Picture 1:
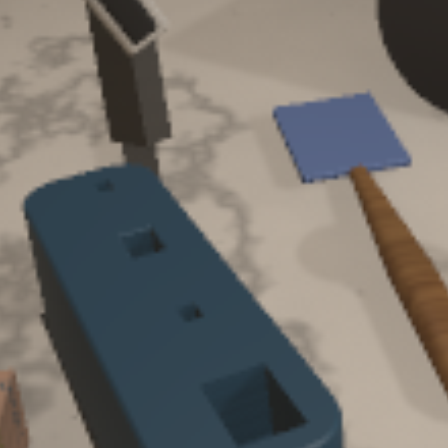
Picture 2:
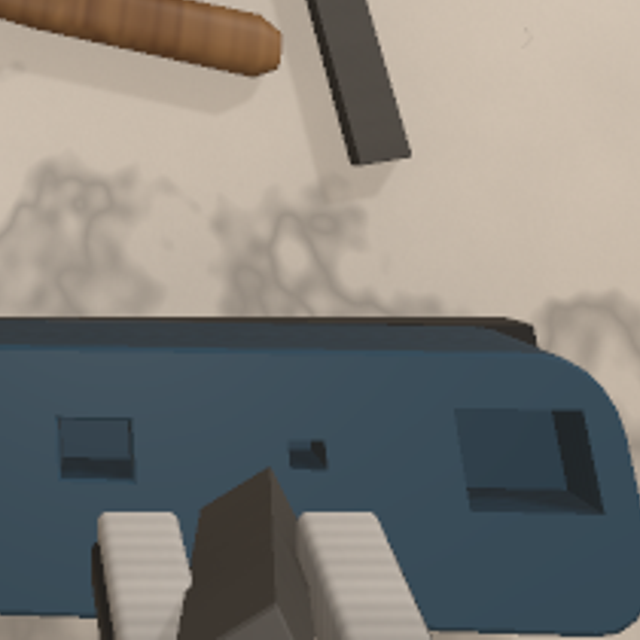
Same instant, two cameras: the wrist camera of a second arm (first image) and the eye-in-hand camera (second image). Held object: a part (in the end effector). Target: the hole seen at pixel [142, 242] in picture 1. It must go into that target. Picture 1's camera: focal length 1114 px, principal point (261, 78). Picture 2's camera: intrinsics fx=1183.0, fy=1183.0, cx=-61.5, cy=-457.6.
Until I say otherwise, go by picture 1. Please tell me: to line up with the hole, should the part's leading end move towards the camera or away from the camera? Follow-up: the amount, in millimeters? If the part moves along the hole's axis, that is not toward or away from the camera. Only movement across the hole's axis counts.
17.2 mm away
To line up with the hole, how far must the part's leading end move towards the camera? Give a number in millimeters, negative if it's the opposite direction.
-17.2
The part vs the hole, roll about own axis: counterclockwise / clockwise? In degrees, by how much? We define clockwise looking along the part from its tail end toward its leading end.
27.2° counterclockwise
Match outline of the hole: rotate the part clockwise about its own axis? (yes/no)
Yes
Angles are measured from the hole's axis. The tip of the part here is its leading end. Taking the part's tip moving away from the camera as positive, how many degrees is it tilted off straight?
-6.9°
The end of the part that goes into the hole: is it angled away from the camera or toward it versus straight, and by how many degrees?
Toward the camera, 6.9°
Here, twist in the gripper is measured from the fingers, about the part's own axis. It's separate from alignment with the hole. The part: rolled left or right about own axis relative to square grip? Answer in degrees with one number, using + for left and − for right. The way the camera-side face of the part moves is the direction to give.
-27.0
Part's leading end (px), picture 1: (141, 139)
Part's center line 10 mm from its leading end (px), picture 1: (131, 84)
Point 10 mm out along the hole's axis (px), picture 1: (134, 197)
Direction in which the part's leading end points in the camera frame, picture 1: [0.14, 0.96, 0.26]
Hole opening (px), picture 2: (95, 449)
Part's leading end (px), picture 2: (250, 516)
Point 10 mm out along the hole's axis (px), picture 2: (95, 465)
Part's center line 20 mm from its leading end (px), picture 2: (248, 562)
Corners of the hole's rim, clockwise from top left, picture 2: (58, 419), (129, 421), (133, 480), (60, 478)
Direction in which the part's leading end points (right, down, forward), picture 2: [0.23, 0.47, 0.85]
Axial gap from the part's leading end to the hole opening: 29.4 mm
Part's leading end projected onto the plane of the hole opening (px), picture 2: (224, 461)
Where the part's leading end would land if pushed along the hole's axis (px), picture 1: (165, 284)
